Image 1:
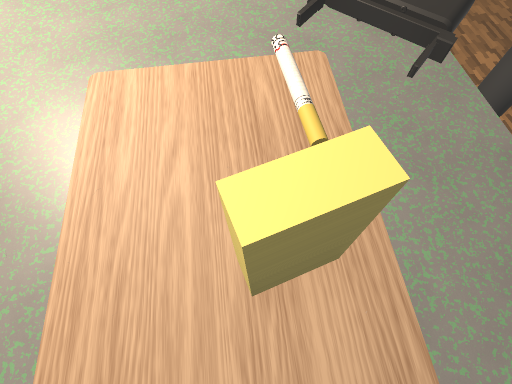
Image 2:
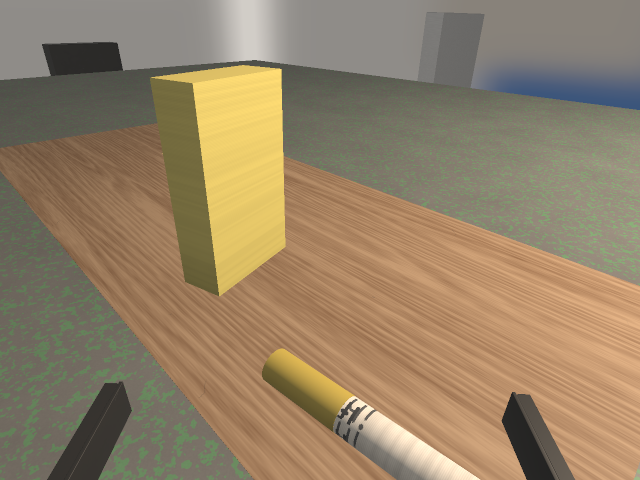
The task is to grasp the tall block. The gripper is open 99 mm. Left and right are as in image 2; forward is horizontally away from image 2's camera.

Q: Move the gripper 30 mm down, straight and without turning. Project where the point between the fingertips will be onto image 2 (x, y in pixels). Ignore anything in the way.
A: [315, 469]

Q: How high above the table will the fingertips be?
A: 30 mm

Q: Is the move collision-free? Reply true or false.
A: false
